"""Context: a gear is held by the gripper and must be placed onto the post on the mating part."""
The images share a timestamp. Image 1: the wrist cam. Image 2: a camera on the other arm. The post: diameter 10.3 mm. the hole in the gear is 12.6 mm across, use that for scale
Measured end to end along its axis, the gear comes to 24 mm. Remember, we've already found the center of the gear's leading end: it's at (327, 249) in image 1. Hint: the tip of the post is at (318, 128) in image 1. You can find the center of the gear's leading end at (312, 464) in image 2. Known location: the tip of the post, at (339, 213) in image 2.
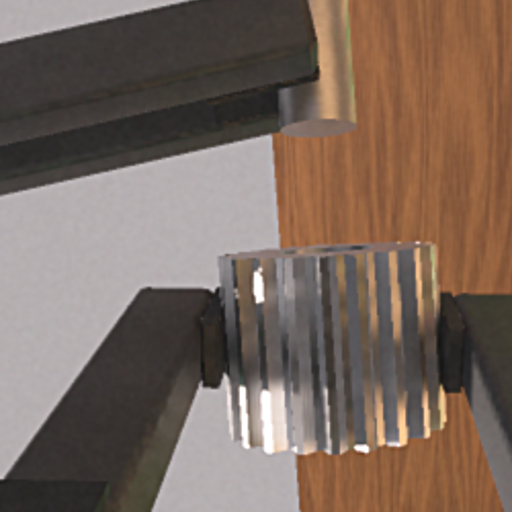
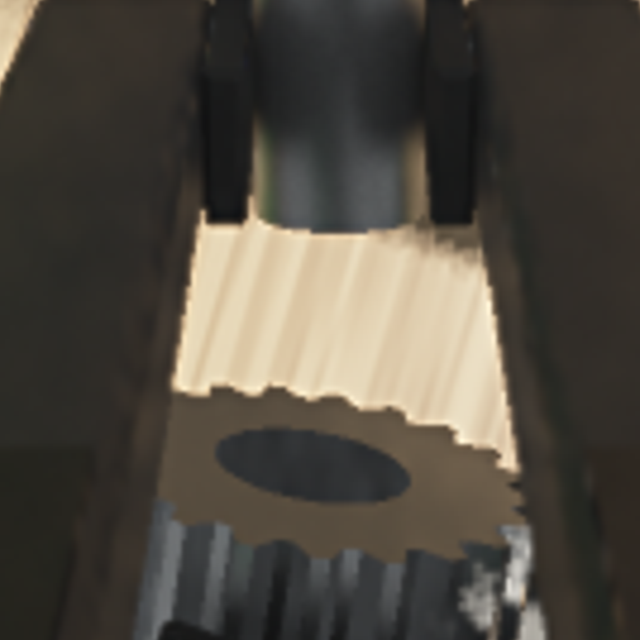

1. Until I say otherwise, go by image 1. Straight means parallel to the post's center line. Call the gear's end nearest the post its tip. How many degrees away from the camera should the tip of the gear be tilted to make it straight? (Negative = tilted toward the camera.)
9°
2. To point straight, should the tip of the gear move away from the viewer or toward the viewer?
away
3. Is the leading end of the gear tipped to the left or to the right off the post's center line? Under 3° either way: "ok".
ok
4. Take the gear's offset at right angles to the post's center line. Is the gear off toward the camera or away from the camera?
away from the camera
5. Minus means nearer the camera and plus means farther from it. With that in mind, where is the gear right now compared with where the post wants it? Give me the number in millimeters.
+1.7 mm
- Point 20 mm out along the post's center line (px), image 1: (328, 276)
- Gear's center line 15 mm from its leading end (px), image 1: (333, 359)
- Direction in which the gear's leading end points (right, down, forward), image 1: [-0.06, -1.00, -0.05]
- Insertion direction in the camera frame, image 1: [-0.07, -0.99, 0.10]
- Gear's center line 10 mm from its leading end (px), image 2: (289, 614)
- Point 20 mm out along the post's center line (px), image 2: (339, 521)
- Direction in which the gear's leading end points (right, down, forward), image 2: [0.15, -0.98, -0.10]
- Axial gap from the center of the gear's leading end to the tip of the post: 16.3 mm
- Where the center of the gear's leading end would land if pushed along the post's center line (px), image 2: (312, 213)
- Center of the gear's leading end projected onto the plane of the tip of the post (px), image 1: (319, 131)
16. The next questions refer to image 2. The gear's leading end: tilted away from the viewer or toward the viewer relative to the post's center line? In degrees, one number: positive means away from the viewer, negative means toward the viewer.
0
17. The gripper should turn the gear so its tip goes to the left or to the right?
So the tip goes to the left.
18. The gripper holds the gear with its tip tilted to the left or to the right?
The tip is tilted to the right.
